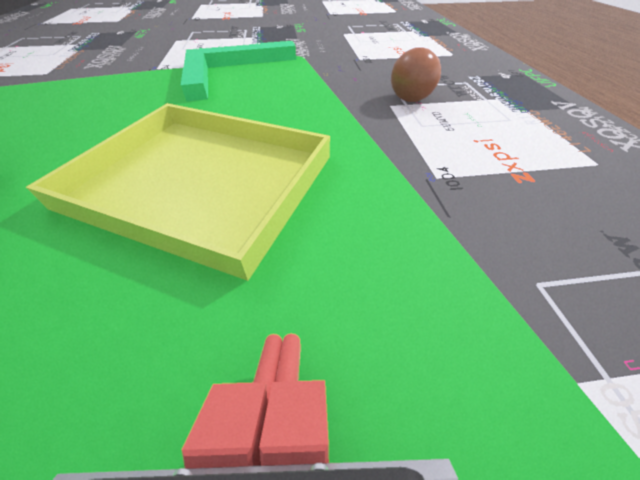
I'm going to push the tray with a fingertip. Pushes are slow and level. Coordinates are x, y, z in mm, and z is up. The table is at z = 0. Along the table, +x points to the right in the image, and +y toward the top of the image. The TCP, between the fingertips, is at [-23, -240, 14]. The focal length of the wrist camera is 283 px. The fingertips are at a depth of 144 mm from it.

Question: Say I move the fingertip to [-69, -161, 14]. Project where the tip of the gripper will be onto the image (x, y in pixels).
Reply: [226, 230]

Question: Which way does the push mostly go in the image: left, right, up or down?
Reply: up

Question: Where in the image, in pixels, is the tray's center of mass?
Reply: [199, 175]

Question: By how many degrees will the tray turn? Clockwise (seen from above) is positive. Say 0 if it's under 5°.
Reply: 0

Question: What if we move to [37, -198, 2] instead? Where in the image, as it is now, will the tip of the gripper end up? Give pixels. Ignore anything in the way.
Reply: [384, 285]
